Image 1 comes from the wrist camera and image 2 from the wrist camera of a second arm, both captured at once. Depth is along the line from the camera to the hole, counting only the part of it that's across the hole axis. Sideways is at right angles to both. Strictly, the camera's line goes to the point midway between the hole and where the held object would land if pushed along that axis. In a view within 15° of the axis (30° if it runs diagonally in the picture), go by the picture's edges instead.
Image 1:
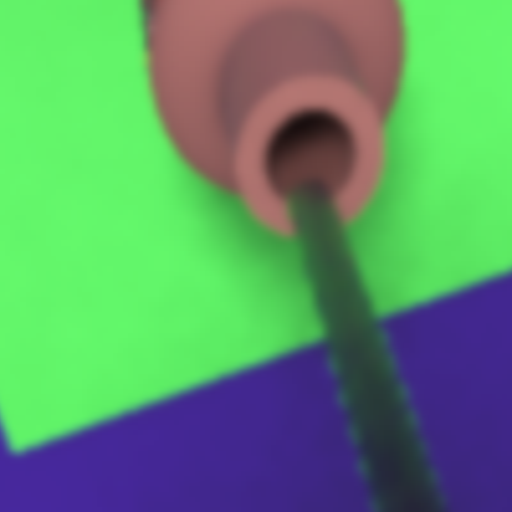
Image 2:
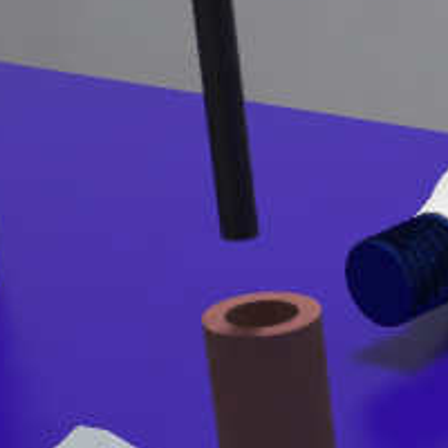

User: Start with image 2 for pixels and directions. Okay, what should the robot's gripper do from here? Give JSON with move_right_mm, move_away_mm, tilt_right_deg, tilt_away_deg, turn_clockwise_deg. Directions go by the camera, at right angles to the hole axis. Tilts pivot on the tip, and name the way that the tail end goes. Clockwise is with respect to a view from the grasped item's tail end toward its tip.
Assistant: {"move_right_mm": 1.6, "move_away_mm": 0.6, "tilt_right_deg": 0, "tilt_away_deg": 0, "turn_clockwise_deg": 0}
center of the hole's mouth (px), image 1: (310,158)
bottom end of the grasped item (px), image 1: (310,204)
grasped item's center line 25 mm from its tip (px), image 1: (337,286)
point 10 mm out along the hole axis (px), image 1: (319,186)
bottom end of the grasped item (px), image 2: (240,234)
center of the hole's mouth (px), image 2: (261,313)
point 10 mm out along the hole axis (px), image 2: (253,242)
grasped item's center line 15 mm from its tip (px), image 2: (226,121)
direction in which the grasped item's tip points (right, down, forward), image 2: [0.04, 0.88, 0.48]
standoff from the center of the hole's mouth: 11.4 mm
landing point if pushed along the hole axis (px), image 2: (250,316)
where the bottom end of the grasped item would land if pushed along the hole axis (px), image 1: (300,172)
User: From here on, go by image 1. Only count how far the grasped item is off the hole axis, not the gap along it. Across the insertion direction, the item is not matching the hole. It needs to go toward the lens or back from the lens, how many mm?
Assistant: Toward the lens, 0.9 mm.
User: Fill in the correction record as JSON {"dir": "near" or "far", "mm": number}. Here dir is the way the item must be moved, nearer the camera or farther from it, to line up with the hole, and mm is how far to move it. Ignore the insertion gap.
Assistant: {"dir": "near", "mm": 0.9}
